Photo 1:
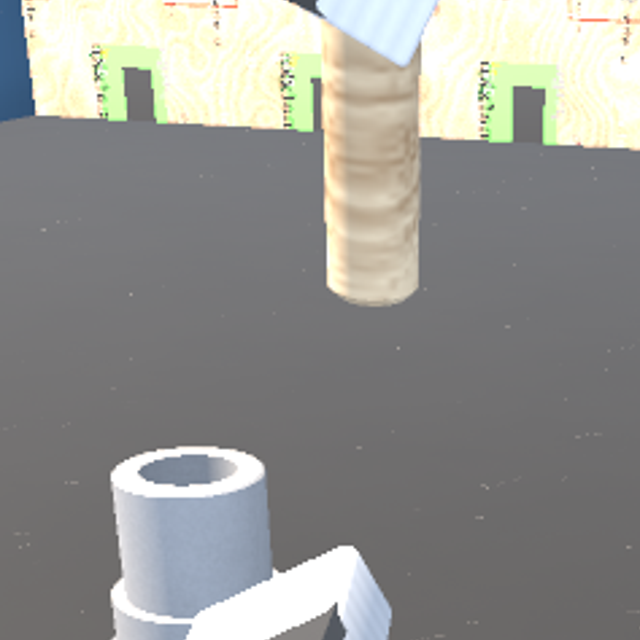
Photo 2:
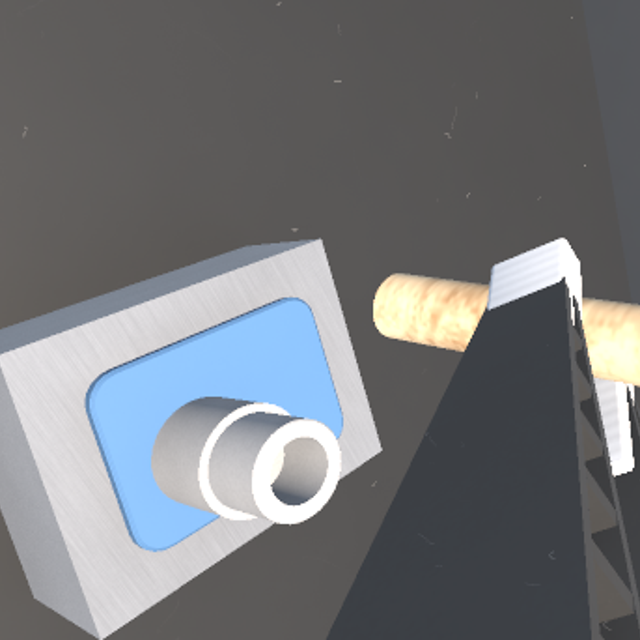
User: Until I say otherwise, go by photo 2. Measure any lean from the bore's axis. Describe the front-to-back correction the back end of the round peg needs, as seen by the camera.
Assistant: Leaning toward the camera
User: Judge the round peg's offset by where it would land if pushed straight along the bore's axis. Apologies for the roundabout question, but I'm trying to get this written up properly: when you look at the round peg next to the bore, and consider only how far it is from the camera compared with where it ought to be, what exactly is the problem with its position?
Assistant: It's too far from the camera
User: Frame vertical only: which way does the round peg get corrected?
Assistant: Toward the bottom
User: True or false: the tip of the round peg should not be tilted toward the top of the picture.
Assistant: True
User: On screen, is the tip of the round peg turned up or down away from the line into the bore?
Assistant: up
